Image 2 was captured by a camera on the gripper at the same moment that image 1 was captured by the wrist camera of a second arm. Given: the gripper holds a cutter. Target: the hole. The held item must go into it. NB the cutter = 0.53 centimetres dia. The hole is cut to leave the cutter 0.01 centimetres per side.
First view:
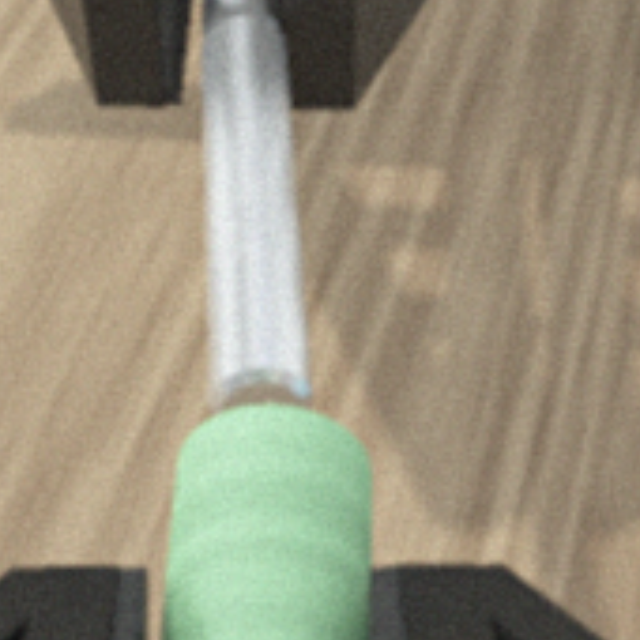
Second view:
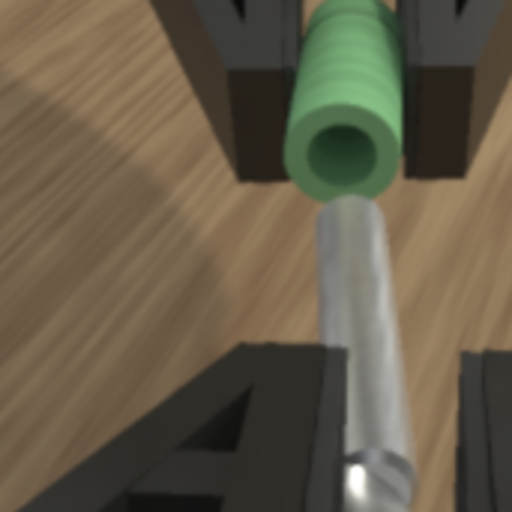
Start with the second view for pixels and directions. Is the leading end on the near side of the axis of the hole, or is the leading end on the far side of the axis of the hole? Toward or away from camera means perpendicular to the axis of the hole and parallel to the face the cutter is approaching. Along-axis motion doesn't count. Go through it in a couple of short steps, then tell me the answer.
The second view: leading end at (349, 223), hole at (342, 155)
The first view: leading end at (262, 409), hole at (274, 472)
Let g be the gap along the axis, d the offset away from the second view's camera, and s the offset to the right in the second view
s ≈ 1.1 mm
In the second view it looks 5.0 mm out along the axis: 0.48 g + 0.87 d - 0.01 s = 5.0
In the first view it looks 3.1 mm out along the axis: 0.76 g - 0.64 d - 0.08 s = 3.1
Solving: g = 6.2 mm, d = 2.4 mm
Answer: far side

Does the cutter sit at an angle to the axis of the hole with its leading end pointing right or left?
left

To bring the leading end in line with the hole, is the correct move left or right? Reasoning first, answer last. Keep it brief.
Leading end at (349, 223), hole at (342, 155)
Gap along the axis ≈ 6.1 mm
Pushed straight in, it lands at (353, 182)
Its miss has a component of 13.4 px right
Scale that way ≈ 12.68 px/mm
Offset = 13.4 / 12.68 = 1.1 mm
Answer: left

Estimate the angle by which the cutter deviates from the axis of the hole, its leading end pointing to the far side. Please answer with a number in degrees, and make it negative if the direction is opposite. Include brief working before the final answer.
If it were straight, the cutter would be seen about 32° from end-on
It's seen about 29° from end-on
Its tail end leans 32 - 29 = 3° to the near side, so its leading end points to the far side
Answer: 3

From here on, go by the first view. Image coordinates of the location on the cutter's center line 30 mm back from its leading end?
(242, 44)

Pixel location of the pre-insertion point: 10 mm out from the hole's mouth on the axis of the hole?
(281, 321)

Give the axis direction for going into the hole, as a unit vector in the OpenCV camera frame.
[-0.05, 0.62, -0.79]

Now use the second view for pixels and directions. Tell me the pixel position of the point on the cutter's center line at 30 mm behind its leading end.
(371, 494)

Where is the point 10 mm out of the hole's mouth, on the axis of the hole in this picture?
(335, 223)

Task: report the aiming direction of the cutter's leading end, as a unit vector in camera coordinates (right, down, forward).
[-0.08, -0.31, 0.95]

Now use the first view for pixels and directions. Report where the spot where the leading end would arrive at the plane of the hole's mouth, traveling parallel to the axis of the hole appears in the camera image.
(257, 504)

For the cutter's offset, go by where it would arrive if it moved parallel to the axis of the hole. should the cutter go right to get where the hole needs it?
yes

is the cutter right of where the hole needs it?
no
